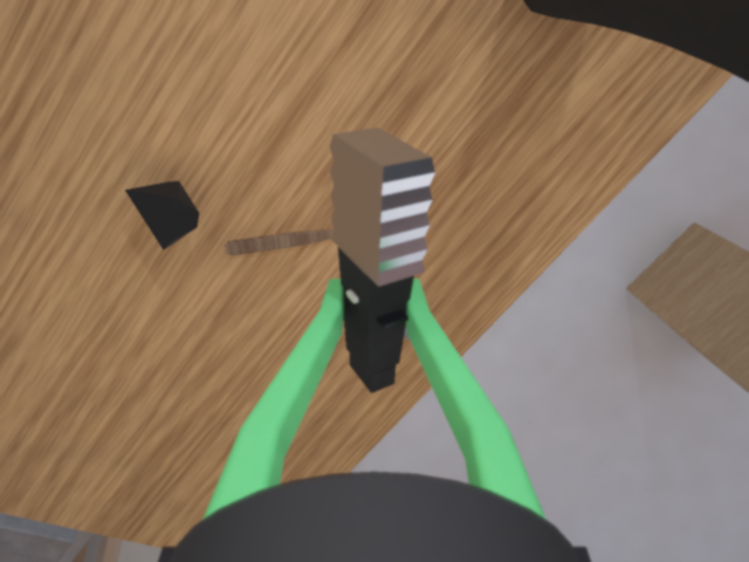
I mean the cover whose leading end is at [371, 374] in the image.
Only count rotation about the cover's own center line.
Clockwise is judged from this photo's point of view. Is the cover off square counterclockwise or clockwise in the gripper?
counterclockwise
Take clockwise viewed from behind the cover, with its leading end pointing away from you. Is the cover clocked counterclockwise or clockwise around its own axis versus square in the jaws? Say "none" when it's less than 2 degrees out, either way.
counterclockwise
